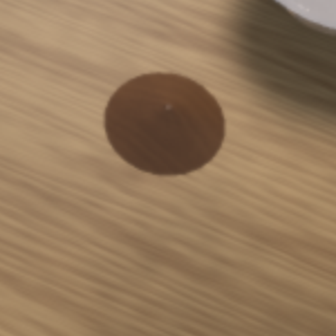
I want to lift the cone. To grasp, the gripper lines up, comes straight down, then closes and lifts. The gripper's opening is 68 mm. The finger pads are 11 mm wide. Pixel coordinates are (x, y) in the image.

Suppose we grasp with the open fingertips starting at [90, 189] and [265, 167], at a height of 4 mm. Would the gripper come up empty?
Yes
